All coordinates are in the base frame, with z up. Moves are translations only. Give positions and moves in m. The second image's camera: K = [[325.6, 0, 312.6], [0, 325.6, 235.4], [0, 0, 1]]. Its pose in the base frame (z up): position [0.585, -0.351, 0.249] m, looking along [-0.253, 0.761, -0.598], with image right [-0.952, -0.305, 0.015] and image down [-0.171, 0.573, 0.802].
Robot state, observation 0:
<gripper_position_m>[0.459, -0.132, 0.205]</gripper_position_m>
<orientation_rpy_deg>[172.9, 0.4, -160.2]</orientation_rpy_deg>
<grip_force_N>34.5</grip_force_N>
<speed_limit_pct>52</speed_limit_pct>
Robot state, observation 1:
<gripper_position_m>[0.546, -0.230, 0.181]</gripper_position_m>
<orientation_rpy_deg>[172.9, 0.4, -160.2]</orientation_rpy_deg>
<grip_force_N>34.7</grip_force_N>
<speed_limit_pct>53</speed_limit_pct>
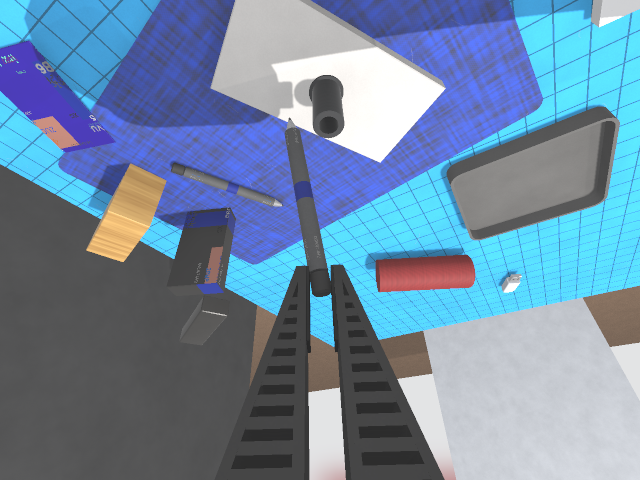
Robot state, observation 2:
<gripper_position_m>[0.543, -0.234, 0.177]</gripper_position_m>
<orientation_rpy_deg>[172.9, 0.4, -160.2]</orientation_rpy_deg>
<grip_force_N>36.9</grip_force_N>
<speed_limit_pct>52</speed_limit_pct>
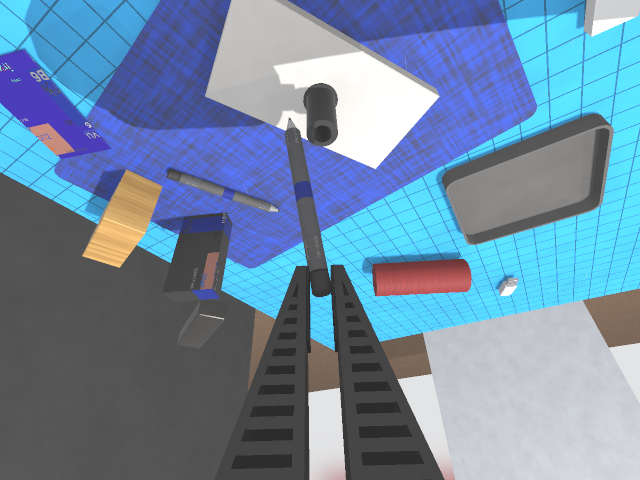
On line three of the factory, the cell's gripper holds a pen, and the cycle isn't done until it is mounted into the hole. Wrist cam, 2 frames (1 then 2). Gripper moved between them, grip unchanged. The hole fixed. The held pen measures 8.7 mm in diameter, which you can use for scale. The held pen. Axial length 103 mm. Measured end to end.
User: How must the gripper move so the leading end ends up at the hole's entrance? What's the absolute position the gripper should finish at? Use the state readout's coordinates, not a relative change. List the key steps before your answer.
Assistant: Now at [0.543, -0.234, 0.177]
Move by [-0.021, 0.005, 0.000]
x: 0.543 - 0.021 = 0.522
y: -0.234 + 0.005 = -0.229
z: 0.177 + 0.000 = 0.177
Final answer: [0.522, -0.229, 0.177]
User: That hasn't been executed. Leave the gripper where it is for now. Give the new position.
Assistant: [0.543, -0.234, 0.177]
